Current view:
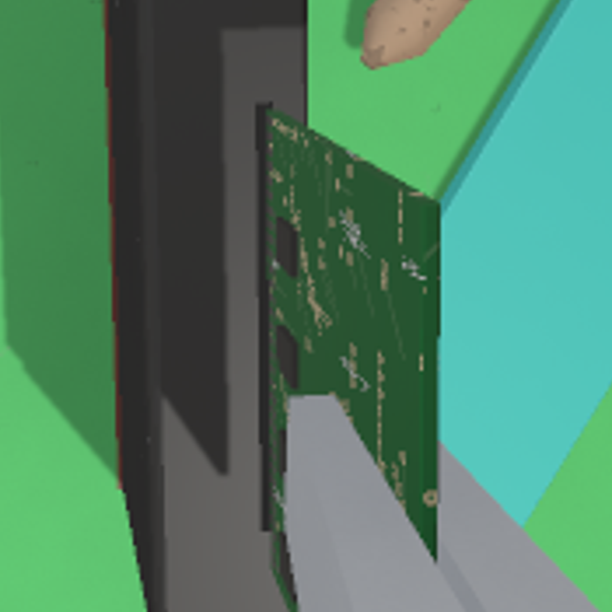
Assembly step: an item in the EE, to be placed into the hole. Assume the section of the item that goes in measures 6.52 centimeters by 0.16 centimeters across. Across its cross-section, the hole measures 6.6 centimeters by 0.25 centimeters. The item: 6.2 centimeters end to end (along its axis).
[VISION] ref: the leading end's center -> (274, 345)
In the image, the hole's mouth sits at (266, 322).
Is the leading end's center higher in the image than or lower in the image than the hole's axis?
higher
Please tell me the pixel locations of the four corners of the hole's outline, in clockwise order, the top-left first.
(255, 105), (272, 104), (276, 529), (260, 529)
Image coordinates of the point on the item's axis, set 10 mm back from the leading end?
(291, 371)
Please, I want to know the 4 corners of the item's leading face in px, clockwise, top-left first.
(266, 118), (278, 118), (282, 560), (271, 561)
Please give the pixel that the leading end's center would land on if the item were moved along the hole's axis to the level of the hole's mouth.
(254, 315)
